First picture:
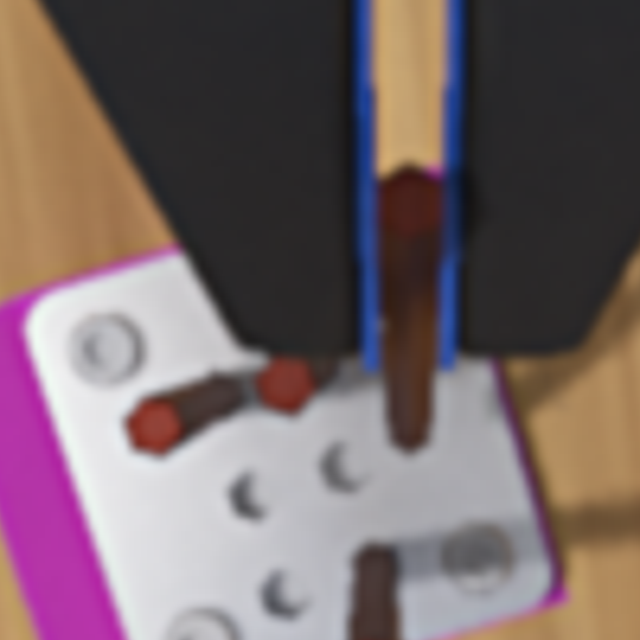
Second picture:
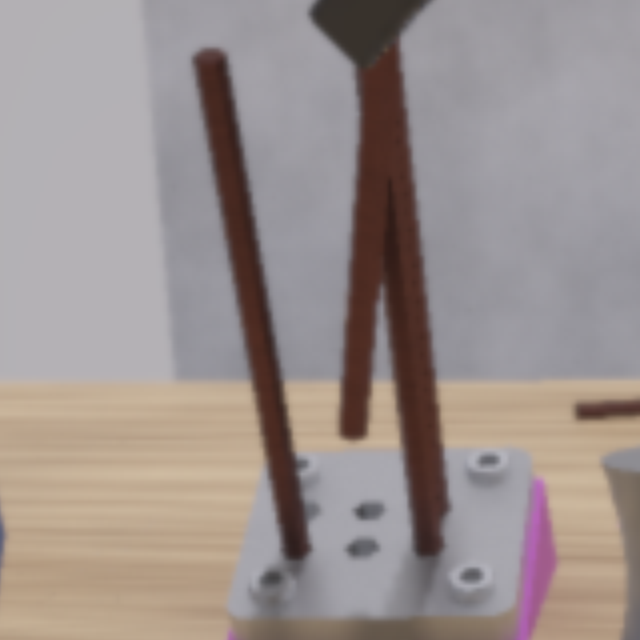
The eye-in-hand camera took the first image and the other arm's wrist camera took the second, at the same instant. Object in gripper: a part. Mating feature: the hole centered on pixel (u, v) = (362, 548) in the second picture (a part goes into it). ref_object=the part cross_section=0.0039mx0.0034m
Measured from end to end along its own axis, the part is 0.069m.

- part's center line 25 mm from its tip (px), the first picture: [409, 370]
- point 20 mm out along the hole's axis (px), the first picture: [341, 482]
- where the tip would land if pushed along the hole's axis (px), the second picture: [373, 577]
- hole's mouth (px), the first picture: [344, 467]
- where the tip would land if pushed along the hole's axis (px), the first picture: [406, 420]

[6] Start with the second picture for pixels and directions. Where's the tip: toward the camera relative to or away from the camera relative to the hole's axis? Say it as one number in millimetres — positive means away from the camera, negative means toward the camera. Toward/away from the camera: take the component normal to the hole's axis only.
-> -6.3

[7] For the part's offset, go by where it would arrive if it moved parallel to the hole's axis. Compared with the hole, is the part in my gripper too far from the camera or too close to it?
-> It's too close to the camera.

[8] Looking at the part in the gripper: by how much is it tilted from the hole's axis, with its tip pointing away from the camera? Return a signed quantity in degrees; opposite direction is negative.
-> 5

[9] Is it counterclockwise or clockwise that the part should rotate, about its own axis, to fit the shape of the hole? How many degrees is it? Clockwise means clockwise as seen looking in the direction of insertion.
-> Can't tell exactly from this view: probably between 8° clockwise and 24° counterclockwise. I'd look again from closer, or from another side.
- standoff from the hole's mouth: 21.1 mm
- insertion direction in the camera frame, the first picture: [-0.01, -0.17, 0.98]
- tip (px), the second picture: [352, 433]
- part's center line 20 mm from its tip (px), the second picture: [363, 285]
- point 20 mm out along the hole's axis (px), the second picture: [342, 412]

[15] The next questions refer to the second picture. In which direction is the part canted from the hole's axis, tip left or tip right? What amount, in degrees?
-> left, 10°

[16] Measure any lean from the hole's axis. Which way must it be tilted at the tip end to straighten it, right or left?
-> right
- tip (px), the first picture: [409, 431]

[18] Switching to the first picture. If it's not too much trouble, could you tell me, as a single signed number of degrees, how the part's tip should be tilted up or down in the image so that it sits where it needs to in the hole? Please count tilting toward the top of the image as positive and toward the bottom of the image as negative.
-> +11°

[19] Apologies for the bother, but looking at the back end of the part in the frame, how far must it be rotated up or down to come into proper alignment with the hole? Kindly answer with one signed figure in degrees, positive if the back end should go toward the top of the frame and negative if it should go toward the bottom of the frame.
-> -11°
